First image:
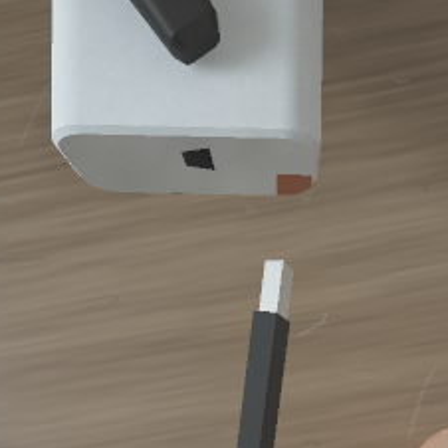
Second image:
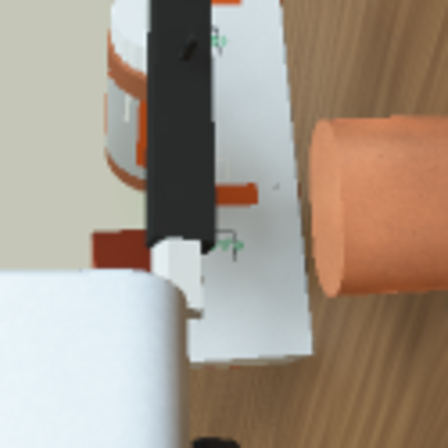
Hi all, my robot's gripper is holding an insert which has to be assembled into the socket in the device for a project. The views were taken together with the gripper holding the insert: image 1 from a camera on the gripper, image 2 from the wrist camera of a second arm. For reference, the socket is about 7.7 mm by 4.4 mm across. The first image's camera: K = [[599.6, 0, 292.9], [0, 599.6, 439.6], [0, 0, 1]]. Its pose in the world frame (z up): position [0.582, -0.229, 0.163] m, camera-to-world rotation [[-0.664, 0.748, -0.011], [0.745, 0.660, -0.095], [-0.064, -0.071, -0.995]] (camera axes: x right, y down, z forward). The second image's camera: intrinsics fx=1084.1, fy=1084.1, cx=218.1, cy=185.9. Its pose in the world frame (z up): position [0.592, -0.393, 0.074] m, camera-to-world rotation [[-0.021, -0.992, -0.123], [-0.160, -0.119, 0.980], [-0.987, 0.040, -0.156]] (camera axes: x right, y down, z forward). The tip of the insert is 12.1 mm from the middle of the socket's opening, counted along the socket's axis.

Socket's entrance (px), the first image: x=198, y=159
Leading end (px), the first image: x=278, y=264
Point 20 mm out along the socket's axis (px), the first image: x=196, y=289
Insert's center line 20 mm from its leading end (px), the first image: x=264, y=376
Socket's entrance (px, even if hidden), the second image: x=52, y=363
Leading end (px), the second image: x=181, y=313
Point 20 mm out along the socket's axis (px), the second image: x=60, y=207
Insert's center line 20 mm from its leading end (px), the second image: x=180, y=171
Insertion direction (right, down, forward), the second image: [0.03, 0.83, -0.55]
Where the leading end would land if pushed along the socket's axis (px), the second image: x=182, y=405
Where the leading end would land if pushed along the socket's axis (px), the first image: x=279, y=196
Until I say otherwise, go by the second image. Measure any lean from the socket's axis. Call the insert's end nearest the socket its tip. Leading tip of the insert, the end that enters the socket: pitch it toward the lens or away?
Toward the lens
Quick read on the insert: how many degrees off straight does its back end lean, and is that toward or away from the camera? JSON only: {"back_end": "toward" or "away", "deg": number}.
{"back_end": "toward", "deg": 6}
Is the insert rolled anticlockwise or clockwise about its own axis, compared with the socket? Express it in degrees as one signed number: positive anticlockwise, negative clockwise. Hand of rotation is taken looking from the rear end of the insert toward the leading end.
17
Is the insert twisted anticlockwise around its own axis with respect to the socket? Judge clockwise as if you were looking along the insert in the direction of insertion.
Yes
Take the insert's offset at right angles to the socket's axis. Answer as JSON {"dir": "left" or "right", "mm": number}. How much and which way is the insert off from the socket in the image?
{"dir": "right", "mm": 14.8}
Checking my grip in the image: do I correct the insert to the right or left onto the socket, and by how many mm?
Left, 14.8 mm
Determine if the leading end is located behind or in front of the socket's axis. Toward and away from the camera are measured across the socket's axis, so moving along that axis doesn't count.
Behind
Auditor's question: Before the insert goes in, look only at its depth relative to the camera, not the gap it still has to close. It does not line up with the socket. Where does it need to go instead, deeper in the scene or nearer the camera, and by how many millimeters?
Nearer the camera, 11.8 mm
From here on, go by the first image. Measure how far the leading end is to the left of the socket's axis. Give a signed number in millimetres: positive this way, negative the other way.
-13.6
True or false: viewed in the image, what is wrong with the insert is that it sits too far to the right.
True
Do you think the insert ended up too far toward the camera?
No
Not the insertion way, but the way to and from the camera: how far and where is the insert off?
13.1 mm too far from the camera
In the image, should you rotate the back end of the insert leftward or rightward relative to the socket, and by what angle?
Rightward, 6°
